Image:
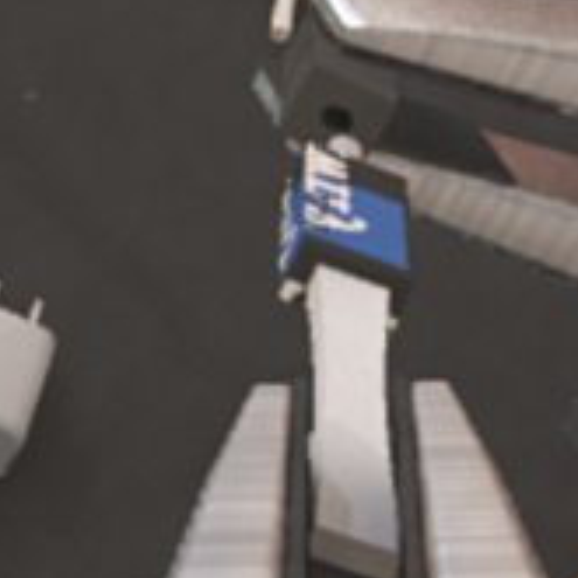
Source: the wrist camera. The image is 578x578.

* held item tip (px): (344, 148)
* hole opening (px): (336, 118)
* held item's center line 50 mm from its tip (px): (349, 392)
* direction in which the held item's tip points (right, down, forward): [-0.01, -0.44, 0.90]
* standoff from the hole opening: 10.9 mm
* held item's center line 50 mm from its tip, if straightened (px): (349, 391)
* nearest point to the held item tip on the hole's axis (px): (337, 159)
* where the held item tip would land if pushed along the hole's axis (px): (344, 108)
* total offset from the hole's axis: 1.6 mm
